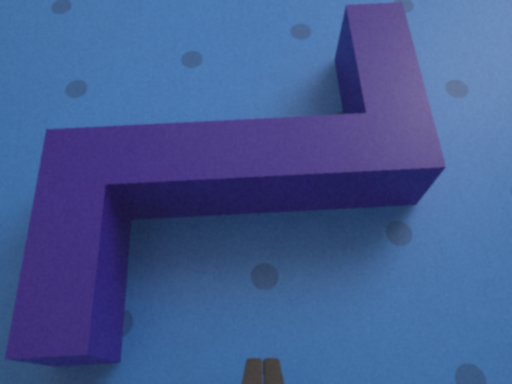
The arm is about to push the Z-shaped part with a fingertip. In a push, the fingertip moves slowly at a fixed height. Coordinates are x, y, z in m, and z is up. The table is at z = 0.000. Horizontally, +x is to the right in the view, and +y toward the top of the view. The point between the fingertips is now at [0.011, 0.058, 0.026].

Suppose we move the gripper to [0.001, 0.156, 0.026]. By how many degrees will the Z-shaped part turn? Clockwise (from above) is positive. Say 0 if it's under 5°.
0

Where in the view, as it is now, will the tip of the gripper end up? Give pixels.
[233, 86]

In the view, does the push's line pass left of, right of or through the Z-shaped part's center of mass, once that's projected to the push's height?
Through it

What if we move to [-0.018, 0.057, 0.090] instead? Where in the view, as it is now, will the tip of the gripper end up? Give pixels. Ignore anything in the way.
[54, 373]

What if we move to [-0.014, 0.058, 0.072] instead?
[118, 373]

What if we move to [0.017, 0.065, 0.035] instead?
[285, 349]

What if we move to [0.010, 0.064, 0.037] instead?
[260, 352]

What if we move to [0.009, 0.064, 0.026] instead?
[256, 358]
